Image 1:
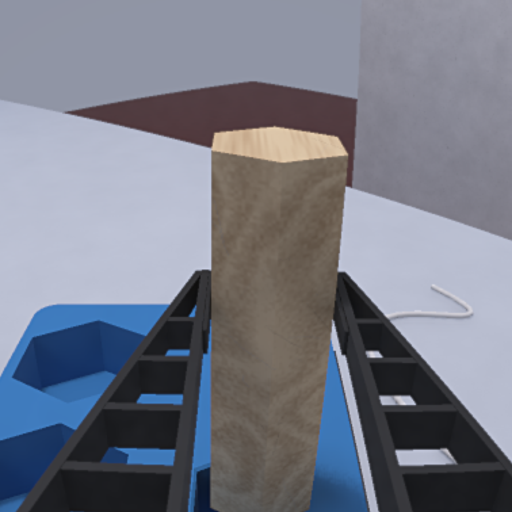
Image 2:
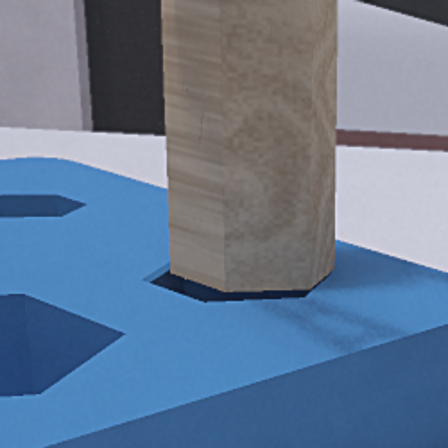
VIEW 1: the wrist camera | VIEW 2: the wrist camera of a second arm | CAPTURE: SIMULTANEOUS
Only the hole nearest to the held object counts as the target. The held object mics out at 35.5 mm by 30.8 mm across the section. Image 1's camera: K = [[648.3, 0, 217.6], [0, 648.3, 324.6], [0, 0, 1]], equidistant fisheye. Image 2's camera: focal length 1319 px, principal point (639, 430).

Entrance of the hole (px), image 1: (246, 490)
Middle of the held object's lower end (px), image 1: (259, 489)
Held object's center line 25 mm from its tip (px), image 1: (263, 429)
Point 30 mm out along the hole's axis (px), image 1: (248, 417)
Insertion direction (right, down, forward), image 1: [0.01, 0.87, 0.50]
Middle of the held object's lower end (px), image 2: (254, 270)
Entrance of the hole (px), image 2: (239, 275)
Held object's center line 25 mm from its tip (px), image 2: (253, 158)
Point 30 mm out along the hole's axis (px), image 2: (235, 138)
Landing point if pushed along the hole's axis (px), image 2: (254, 272)
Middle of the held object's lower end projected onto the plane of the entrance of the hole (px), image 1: (259, 490)

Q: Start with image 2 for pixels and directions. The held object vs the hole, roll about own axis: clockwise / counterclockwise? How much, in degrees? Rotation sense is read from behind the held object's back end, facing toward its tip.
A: 0 degrees

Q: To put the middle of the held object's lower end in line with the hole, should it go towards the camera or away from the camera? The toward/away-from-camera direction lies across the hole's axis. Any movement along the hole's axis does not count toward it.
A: Towards

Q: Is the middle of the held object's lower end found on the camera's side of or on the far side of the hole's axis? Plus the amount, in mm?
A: 2.7 mm to the far side

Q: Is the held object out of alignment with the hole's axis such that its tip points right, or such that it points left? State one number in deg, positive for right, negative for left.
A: -1

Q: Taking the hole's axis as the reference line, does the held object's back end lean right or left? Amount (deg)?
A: 1 degree right

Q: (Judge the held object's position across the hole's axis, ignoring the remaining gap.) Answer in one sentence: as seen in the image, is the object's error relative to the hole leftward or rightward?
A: Its error is rightward.

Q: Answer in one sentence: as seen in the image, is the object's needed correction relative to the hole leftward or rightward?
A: Its needed correction is leftward.

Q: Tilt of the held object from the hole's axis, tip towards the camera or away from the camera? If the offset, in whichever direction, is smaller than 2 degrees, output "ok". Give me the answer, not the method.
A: ok
